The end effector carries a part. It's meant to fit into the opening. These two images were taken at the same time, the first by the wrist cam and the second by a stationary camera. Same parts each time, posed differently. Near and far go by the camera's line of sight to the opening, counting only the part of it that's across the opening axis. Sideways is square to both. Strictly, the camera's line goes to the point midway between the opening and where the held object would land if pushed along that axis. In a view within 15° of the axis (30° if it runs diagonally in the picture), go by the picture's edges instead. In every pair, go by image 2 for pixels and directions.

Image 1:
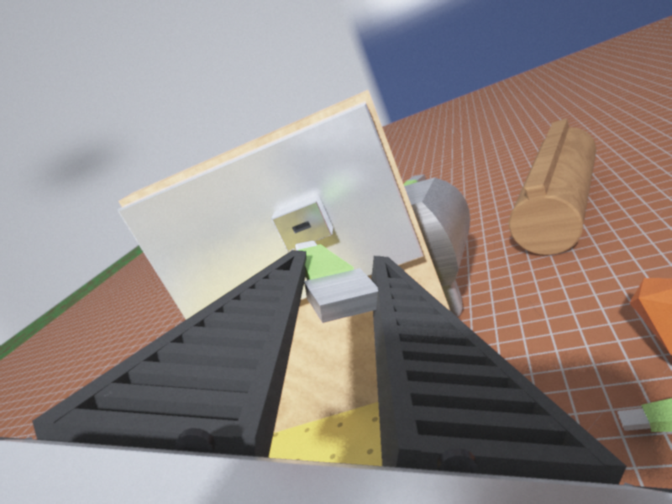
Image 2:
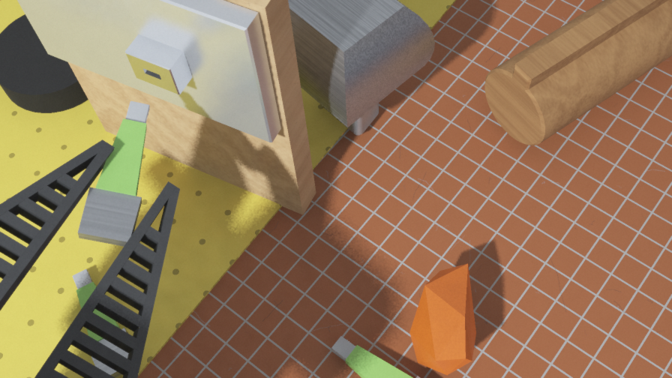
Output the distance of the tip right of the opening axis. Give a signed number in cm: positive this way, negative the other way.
0.29
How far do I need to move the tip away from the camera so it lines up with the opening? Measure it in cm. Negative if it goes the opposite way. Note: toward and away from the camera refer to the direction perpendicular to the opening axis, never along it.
-0.26
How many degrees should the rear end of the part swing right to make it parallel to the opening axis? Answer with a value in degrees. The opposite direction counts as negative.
-18
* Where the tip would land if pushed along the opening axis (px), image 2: (157, 81)
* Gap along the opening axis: 1.11 cm

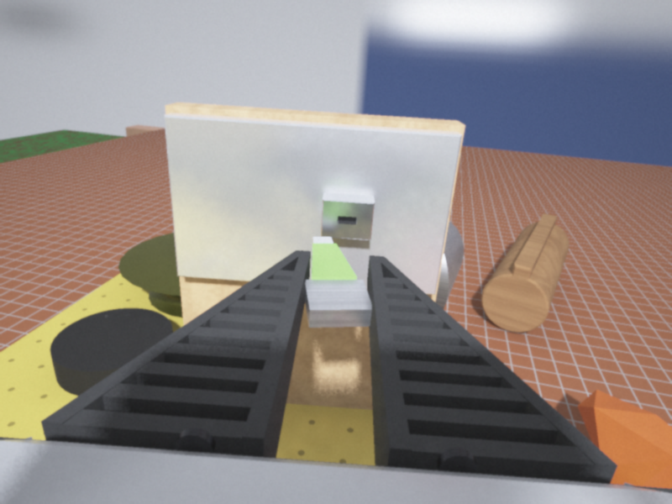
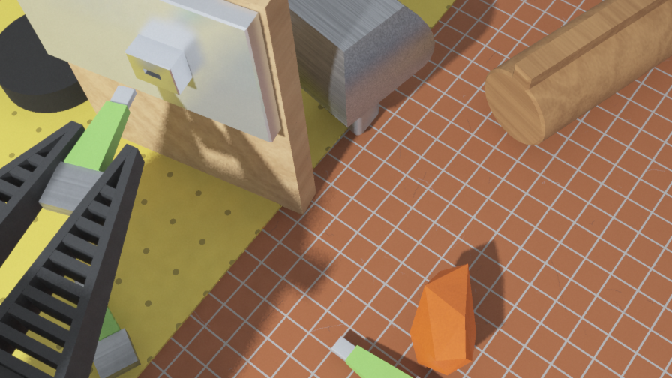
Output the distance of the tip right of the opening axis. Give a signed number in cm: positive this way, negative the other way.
-0.36
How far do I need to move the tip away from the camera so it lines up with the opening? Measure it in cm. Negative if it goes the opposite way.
-0.98
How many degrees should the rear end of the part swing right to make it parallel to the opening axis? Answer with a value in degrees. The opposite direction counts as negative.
-8
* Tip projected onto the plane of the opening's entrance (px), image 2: (136, 76)
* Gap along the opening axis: 0.60 cm

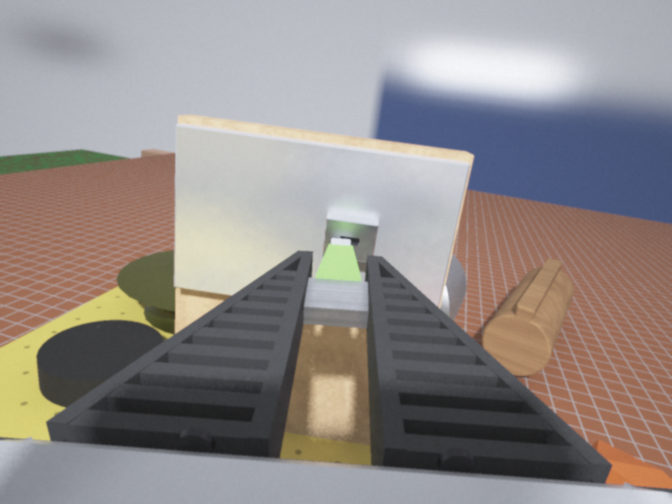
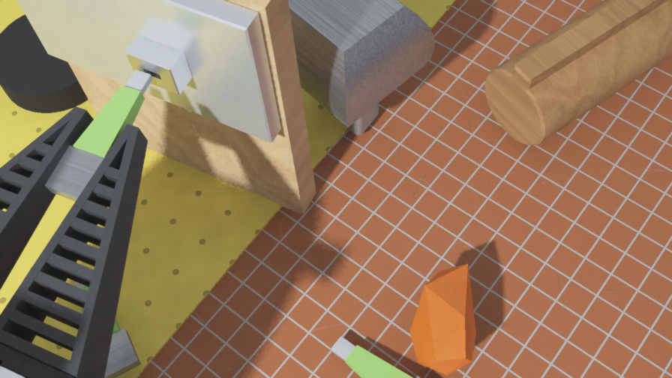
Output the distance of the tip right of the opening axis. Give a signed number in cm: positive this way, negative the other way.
-0.22
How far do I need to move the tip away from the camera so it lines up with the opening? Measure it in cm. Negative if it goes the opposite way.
-0.22
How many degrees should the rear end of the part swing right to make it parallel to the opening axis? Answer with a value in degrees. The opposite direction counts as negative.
-5
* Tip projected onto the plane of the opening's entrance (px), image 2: (145, 72)
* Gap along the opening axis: 0.08 cm

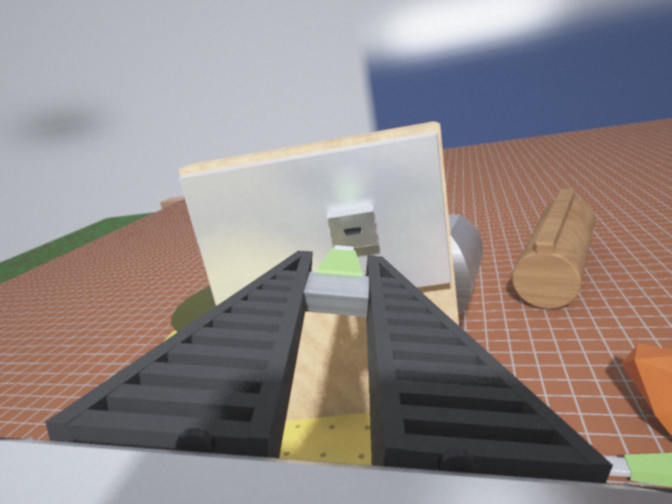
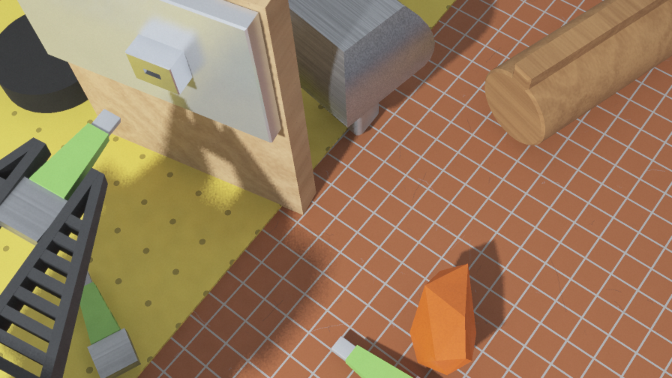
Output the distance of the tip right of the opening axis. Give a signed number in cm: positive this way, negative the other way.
-0.23
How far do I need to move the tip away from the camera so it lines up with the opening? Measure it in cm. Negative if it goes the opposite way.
-0.16
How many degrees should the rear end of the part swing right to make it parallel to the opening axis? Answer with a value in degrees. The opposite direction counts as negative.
2
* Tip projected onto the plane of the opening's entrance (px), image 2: (145, 71)
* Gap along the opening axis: 2.07 cm

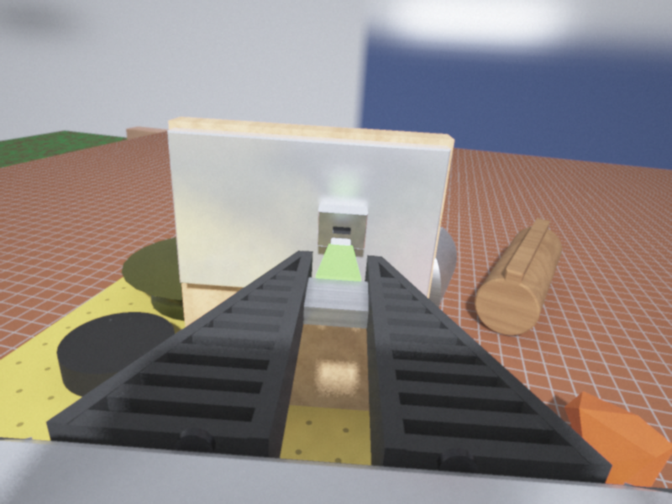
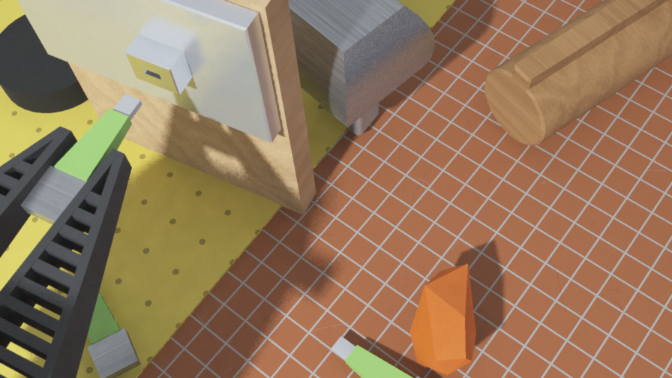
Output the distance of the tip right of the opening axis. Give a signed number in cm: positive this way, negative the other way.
0.00
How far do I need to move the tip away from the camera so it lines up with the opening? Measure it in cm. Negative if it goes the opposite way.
0.00
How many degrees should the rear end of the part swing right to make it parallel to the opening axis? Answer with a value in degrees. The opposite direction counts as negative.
0
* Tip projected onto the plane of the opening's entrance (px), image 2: (152, 74)
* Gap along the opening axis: 1.19 cm

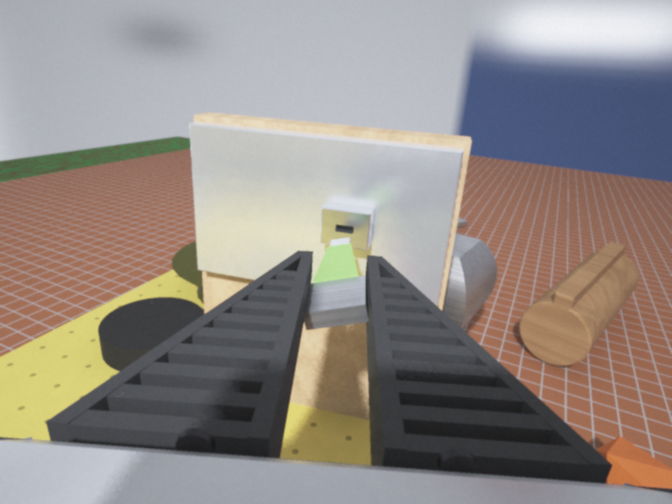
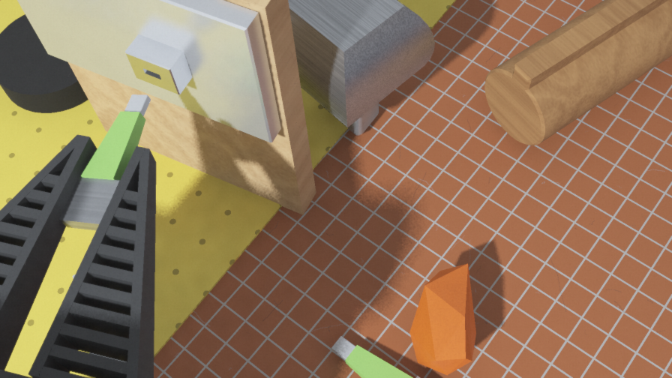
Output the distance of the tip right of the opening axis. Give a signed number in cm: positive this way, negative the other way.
0.17
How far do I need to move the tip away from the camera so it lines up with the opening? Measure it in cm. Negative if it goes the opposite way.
-0.10
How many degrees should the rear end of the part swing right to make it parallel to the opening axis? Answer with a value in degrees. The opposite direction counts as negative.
-10
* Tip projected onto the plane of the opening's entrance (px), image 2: (155, 78)
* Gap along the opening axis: 0.91 cm
